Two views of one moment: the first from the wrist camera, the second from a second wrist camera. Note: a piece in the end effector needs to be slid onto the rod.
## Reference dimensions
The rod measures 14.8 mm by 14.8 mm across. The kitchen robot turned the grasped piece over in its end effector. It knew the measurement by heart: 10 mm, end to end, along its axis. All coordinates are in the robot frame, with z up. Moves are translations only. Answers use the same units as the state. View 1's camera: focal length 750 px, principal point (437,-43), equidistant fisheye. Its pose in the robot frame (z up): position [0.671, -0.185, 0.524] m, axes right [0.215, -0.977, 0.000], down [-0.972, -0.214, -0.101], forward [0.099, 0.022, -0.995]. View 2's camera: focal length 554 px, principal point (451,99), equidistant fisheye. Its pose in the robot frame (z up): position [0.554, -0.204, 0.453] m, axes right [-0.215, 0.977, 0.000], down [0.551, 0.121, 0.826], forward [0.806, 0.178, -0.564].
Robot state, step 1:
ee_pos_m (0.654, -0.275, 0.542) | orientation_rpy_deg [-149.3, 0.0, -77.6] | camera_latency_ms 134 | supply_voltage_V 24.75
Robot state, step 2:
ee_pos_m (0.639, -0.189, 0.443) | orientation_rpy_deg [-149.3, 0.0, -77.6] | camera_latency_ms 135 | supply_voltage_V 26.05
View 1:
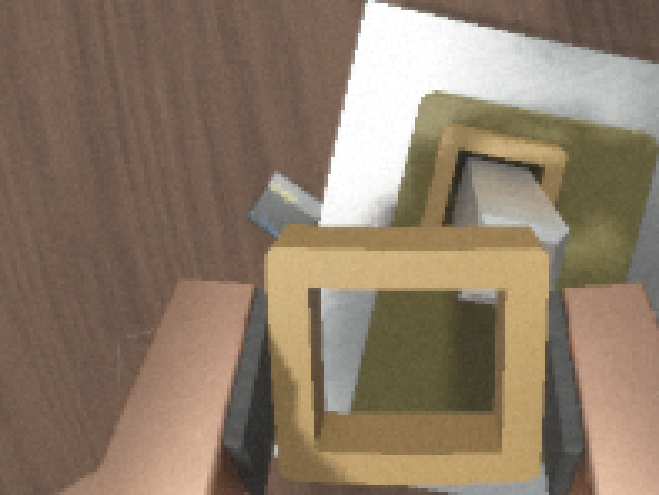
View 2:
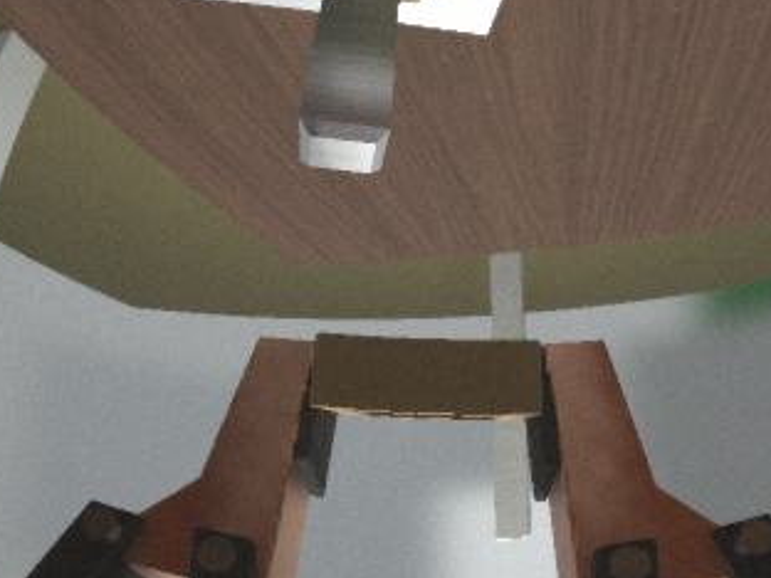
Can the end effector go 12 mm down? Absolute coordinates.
(0.639, -0.189, 0.431)

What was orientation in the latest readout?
[-149.3, 0.0, -77.6]

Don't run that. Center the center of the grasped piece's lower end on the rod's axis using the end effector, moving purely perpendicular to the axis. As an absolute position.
(0.641, -0.205, 0.443)
